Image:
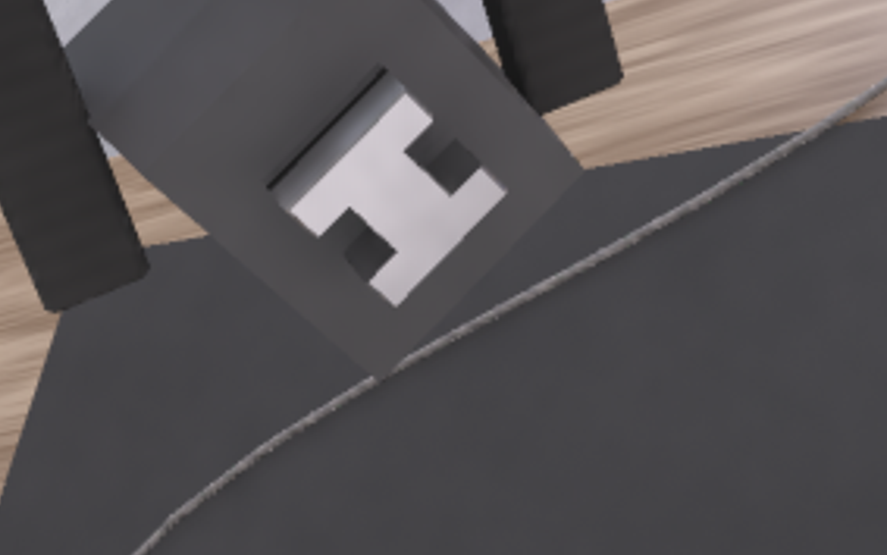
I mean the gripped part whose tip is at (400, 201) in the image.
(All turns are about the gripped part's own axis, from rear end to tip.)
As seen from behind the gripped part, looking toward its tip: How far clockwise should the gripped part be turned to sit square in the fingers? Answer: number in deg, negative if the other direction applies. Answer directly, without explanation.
-25
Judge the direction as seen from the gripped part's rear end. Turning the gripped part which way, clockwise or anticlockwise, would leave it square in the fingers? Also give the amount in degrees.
25 degrees anticlockwise
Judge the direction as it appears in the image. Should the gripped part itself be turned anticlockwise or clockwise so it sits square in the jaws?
Clockwise
